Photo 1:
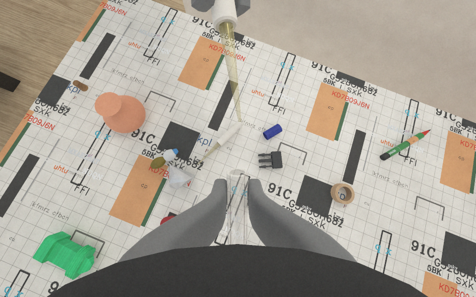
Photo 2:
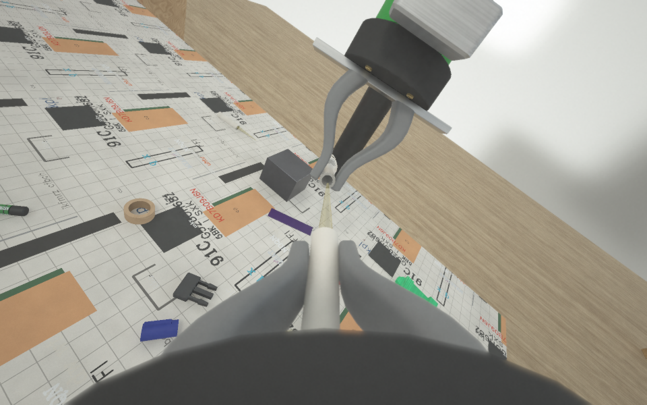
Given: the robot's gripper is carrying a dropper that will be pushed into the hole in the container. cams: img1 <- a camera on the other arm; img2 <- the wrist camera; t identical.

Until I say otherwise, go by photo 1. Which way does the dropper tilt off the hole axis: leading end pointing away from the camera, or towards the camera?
Towards

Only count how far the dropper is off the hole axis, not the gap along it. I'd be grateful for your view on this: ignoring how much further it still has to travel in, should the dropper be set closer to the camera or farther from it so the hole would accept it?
farther

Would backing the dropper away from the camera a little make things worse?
No

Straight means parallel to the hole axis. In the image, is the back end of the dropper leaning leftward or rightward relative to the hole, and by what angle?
Leftward, 8°

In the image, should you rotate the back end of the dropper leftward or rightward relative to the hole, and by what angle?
Rightward, 8°

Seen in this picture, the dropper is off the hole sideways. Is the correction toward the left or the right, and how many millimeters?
Toward the left, 1.3 mm
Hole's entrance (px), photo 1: (237, 172)
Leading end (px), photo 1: (239, 121)
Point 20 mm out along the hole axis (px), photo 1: (237, 138)
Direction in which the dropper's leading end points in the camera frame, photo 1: [0.14, 0.99, -0.04]
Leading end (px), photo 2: (327, 184)
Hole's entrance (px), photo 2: (327, 180)
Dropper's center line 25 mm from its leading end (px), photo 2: (326, 205)
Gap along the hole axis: 29.6 mm
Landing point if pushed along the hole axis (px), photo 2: (327, 176)
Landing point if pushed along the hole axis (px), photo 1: (239, 174)

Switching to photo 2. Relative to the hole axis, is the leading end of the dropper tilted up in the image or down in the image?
Up

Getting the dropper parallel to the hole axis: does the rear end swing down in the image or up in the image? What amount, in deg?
18 deg up
